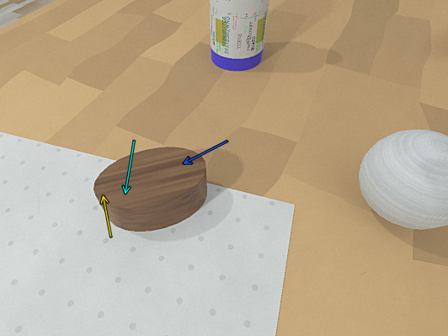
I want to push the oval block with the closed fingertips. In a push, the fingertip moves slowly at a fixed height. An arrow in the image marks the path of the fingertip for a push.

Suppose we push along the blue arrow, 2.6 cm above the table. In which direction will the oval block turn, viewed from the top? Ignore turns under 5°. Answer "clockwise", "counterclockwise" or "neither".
neither

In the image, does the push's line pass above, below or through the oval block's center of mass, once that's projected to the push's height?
Through it

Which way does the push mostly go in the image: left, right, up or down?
left

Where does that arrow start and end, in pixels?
From (227, 141) to (184, 163)
